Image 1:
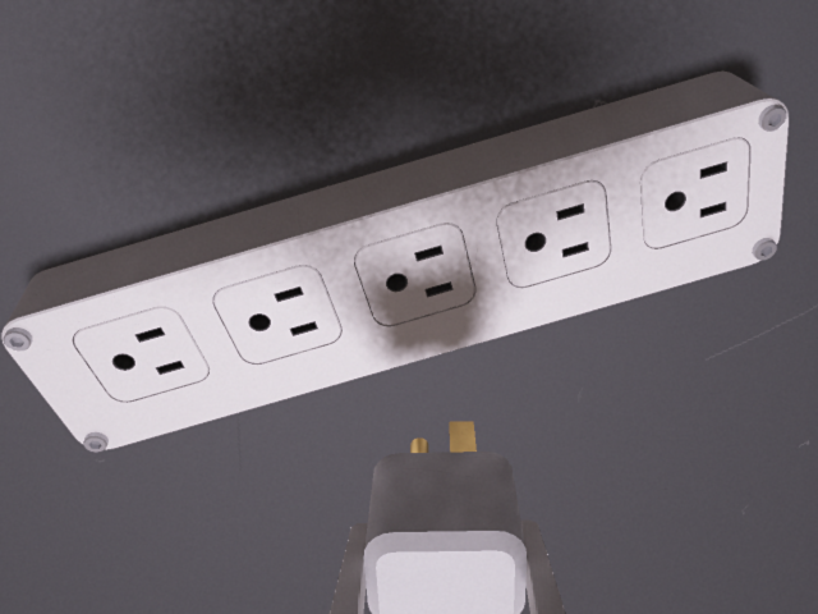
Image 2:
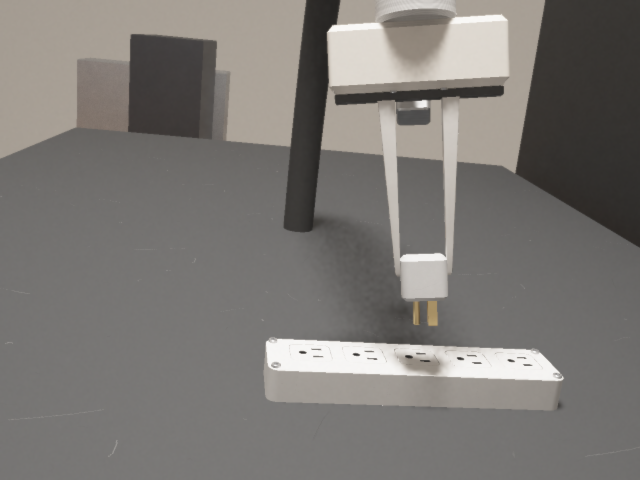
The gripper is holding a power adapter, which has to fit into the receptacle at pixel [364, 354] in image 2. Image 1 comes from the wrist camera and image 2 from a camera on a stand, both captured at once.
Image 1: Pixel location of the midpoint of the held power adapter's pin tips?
(441, 443)
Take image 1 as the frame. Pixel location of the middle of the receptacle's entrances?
(279, 316)
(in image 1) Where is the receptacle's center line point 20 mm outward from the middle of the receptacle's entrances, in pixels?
(278, 360)
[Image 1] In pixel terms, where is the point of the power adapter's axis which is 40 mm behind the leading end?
(444, 556)
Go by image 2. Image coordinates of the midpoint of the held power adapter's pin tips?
(425, 324)
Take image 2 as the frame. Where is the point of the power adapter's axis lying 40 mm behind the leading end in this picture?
(423, 268)
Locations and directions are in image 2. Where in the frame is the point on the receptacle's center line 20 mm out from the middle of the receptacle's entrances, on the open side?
(367, 330)
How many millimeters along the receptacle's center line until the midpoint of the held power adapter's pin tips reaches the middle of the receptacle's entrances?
38.3 mm
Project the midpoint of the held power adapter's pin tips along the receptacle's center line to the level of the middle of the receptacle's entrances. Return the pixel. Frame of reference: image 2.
(418, 373)
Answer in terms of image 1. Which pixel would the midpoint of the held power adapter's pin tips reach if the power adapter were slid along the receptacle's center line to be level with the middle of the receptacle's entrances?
(420, 353)
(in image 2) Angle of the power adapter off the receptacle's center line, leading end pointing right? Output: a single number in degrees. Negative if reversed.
9
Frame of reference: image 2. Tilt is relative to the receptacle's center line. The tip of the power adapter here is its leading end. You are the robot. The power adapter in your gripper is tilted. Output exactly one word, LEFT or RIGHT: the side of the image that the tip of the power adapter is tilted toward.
RIGHT
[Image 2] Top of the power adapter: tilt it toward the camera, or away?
Toward
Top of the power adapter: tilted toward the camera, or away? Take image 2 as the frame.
Away
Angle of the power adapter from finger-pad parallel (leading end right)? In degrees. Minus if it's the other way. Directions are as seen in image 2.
0
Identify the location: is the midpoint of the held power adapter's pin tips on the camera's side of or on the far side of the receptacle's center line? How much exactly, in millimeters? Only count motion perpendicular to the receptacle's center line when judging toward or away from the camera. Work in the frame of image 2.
Camera's side, 17.2 mm
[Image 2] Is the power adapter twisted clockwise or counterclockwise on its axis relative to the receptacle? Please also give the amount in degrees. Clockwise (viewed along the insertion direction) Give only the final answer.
Clockwise, 12°
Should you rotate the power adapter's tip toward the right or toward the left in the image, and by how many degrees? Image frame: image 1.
Toward the left, 9°
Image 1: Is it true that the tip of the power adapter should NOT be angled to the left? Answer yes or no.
no
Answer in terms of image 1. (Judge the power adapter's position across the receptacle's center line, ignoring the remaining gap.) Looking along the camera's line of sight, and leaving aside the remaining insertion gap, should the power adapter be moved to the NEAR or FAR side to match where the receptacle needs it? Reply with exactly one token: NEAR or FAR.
NEAR
